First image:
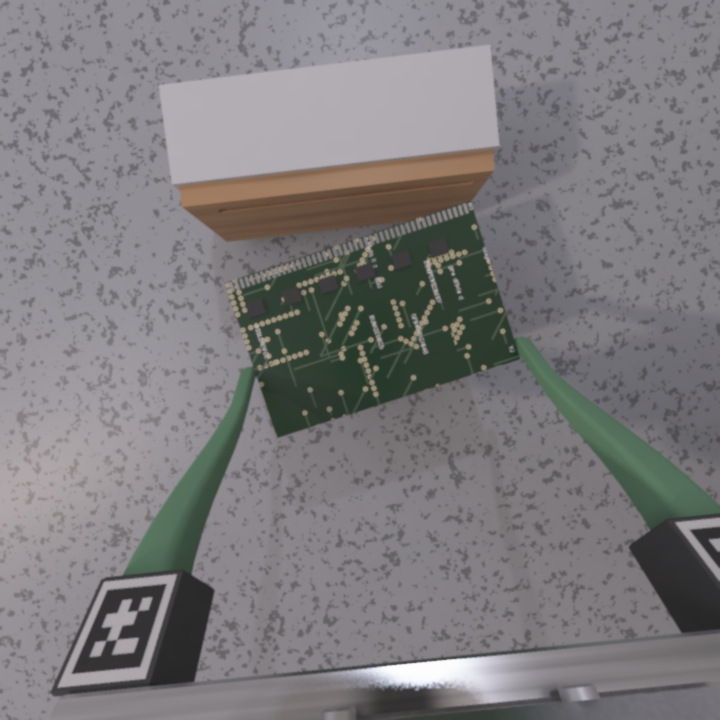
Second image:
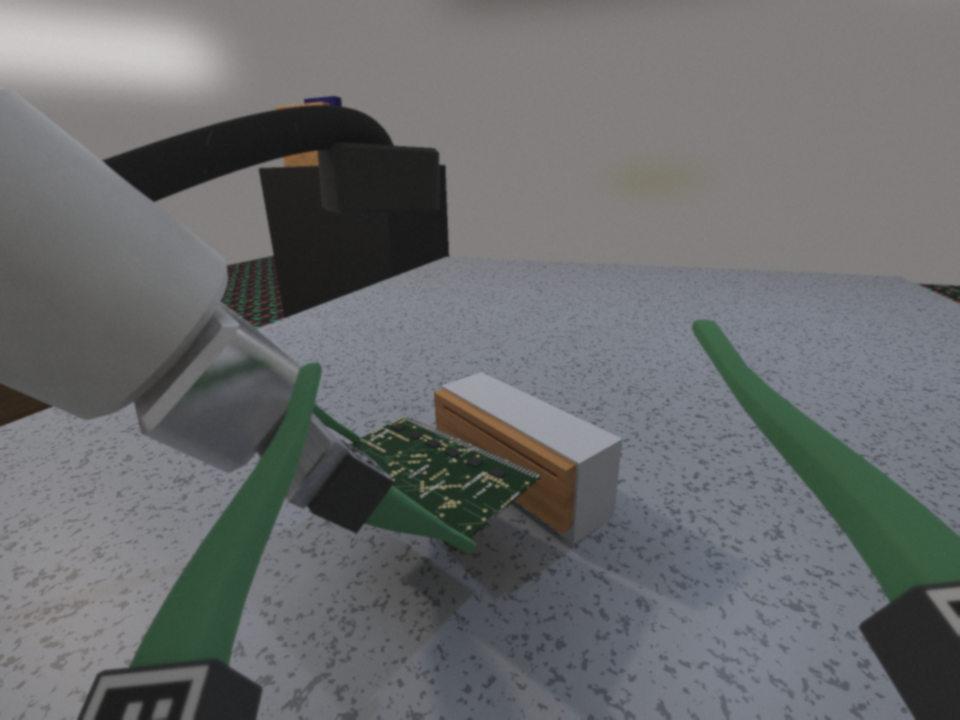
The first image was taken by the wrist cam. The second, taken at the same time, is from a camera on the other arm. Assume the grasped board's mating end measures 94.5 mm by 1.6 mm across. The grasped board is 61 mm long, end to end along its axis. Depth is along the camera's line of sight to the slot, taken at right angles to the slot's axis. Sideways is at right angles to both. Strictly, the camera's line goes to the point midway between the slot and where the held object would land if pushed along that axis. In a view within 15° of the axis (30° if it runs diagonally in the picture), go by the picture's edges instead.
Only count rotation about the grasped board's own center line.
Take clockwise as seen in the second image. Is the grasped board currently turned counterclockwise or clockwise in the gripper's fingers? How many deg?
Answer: 0 degrees
